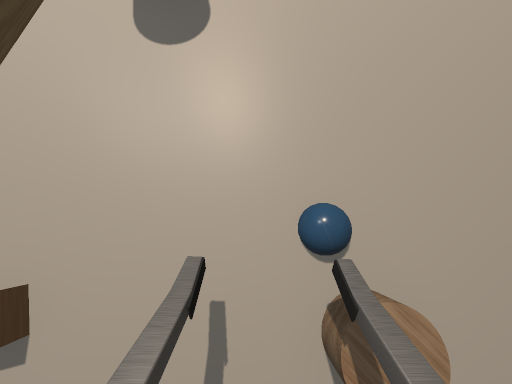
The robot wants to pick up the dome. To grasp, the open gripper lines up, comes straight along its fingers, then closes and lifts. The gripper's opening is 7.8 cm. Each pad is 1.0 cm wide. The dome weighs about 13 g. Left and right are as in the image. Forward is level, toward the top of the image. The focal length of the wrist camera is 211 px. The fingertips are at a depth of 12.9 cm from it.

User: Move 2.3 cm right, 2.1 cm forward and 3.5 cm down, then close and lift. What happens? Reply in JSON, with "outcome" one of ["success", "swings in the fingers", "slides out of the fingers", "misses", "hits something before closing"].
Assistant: {"outcome": "hits something before closing"}

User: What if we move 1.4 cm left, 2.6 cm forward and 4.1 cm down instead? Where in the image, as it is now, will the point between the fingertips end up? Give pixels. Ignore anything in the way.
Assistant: (247, 223)

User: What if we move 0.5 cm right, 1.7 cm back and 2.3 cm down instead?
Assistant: (274, 284)

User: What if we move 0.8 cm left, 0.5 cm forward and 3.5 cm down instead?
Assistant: (255, 251)

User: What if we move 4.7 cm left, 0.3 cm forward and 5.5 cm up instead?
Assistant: (147, 274)

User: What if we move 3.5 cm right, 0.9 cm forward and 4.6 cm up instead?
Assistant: (362, 254)

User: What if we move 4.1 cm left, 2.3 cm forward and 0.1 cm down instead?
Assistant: (203, 225)
